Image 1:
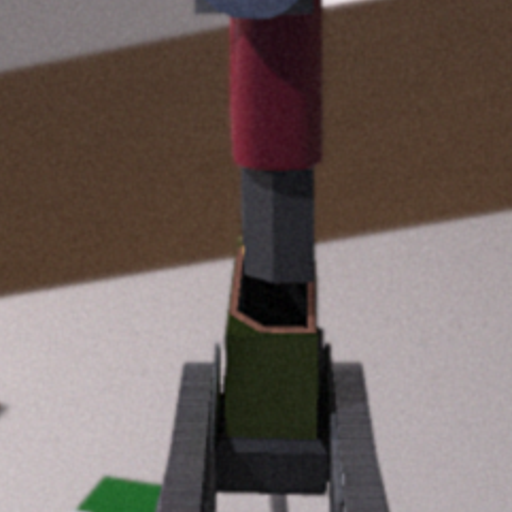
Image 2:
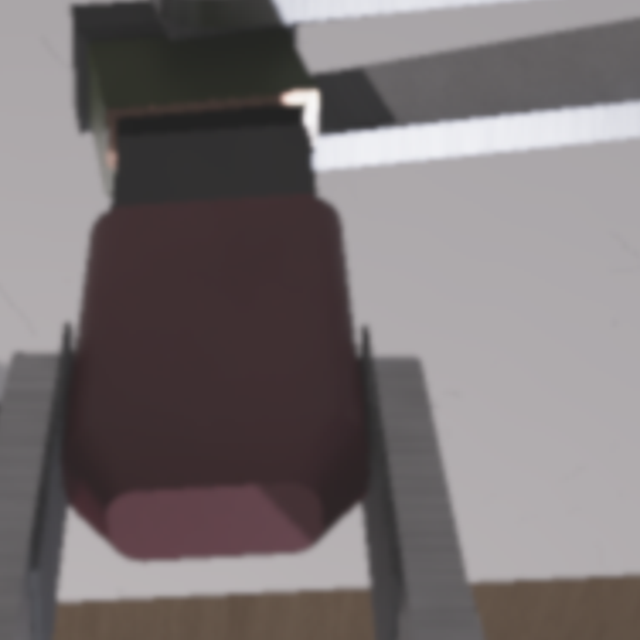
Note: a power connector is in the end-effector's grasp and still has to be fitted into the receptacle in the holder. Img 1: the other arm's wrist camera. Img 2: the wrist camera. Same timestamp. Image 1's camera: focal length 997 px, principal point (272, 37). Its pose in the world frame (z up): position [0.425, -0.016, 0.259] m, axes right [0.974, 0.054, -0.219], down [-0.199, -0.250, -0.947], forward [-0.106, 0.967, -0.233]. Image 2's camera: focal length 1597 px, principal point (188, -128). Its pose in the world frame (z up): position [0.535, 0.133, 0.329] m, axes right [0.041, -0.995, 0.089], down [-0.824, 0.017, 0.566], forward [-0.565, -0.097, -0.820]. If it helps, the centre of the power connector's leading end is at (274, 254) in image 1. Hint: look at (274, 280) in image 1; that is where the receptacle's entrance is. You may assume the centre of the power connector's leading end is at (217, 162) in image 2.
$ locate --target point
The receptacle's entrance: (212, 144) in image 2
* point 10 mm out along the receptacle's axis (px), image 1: (274, 217)
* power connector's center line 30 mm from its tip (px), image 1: (273, 42)
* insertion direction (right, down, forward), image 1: [0.00, 0.95, 0.31]
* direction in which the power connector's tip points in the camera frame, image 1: [0.01, 0.99, 0.14]
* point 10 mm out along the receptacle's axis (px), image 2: (227, 190)
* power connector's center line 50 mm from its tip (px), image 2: (215, 481)
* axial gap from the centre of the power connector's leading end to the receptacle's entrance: 4.2 mm
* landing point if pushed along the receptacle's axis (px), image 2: (211, 143)
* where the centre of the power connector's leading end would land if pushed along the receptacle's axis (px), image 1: (274, 279)
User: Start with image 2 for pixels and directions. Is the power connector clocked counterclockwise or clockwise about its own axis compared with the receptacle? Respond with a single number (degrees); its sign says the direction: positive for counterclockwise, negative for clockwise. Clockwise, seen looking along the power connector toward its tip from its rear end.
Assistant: 5
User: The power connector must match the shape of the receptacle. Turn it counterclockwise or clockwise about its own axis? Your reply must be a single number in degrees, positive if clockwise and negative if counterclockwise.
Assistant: 5
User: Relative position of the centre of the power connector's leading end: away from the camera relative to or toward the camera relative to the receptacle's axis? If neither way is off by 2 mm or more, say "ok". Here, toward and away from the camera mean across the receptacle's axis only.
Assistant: ok
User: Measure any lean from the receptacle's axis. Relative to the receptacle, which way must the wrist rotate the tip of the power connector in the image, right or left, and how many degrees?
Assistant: Left, 10 degrees
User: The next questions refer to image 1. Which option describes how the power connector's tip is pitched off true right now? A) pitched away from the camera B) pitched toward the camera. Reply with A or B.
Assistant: B
